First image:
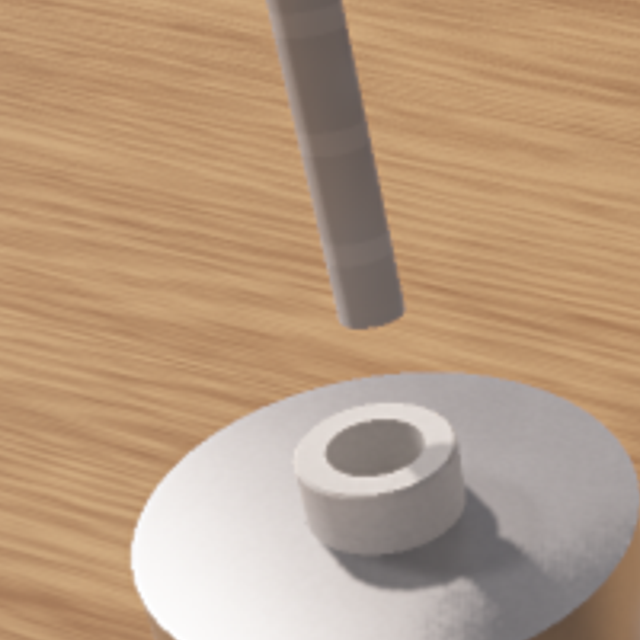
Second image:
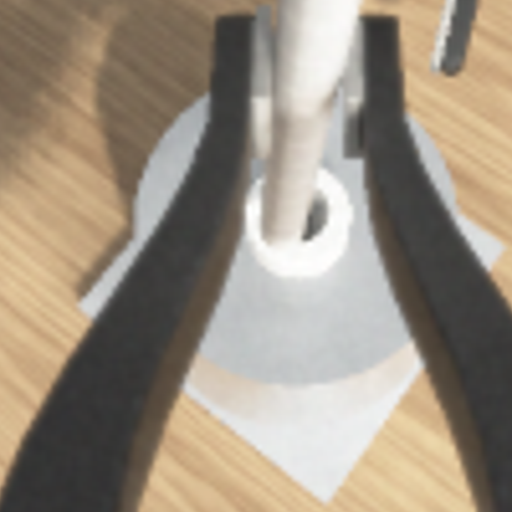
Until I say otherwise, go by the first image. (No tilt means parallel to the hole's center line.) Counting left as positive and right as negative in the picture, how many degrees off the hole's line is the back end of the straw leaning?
1.9°

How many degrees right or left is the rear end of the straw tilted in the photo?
1.9° left.

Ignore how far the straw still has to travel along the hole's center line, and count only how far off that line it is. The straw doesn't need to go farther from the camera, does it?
No, it doesn't.

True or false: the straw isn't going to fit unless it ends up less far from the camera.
True

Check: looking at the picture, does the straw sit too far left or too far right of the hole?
Too far right

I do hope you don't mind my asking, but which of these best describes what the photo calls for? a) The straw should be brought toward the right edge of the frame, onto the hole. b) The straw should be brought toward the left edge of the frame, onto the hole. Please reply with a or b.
b

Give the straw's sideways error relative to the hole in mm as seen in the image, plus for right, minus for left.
+2 mm

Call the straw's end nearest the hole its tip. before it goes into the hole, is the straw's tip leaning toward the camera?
yes

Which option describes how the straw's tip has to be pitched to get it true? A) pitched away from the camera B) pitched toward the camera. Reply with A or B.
A
